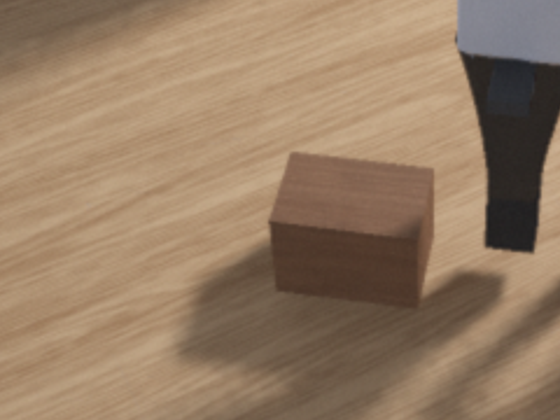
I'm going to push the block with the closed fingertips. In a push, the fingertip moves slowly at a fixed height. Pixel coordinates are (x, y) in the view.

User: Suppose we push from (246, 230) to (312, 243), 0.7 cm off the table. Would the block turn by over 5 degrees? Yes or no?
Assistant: No
